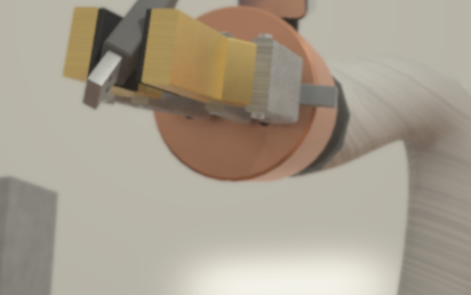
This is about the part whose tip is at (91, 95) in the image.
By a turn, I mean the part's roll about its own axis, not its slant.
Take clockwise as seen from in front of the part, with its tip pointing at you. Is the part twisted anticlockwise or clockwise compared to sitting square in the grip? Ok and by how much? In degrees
30° clockwise
